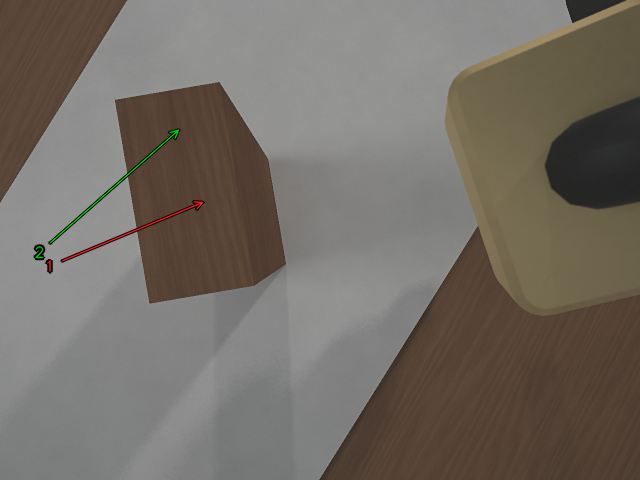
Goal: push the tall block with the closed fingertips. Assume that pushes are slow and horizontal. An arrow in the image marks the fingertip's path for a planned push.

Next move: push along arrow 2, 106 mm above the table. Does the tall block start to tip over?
Yes.
